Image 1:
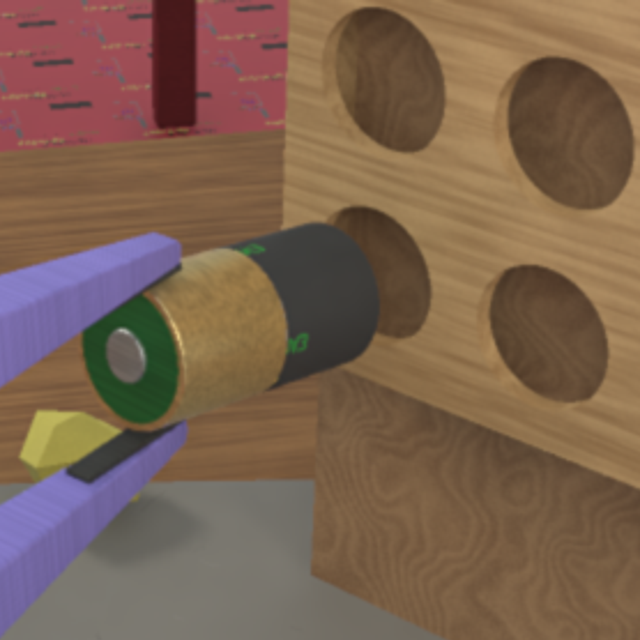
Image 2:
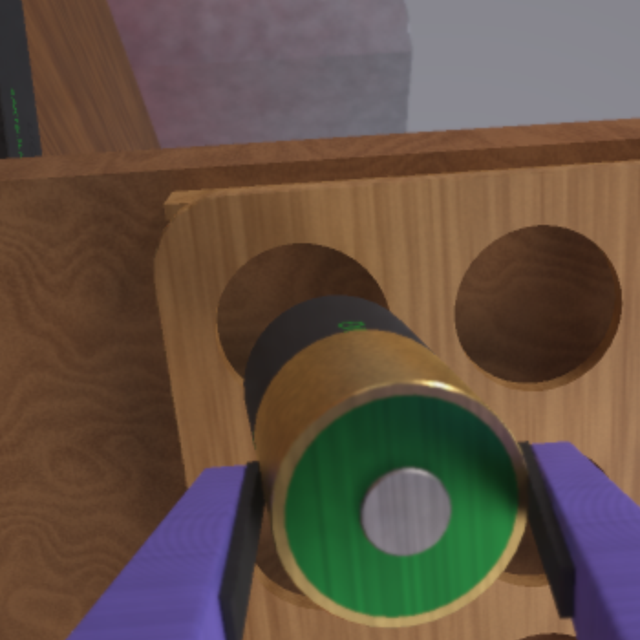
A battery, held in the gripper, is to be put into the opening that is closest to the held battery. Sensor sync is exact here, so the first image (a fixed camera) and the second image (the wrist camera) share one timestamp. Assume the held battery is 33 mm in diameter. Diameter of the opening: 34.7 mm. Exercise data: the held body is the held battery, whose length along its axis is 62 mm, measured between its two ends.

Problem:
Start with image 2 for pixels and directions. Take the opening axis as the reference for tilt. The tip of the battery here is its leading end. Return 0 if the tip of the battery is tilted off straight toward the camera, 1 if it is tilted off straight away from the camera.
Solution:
1
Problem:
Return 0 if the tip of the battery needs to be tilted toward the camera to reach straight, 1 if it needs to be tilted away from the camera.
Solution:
0
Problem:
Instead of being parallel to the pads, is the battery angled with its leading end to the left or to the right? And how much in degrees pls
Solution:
9 deg left
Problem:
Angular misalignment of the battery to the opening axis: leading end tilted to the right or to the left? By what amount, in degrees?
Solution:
6 deg left
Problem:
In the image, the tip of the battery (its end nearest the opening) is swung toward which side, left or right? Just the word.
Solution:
left
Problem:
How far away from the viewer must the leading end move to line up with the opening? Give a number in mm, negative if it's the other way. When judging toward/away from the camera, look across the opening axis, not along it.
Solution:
-3.9
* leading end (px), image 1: (325, 294)
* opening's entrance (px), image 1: (371, 276)
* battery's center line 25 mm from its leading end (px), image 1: (248, 318)
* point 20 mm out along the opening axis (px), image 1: (318, 305)
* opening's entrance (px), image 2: (304, 330)
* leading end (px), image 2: (336, 386)
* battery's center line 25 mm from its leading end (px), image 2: (358, 426)
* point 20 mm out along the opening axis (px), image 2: (304, 362)
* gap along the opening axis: 22.7 mm
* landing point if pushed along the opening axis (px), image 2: (332, 348)
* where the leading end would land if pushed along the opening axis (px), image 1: (386, 261)
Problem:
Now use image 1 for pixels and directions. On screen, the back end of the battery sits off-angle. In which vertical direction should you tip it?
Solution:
Down
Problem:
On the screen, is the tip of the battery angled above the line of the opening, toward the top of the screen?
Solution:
No
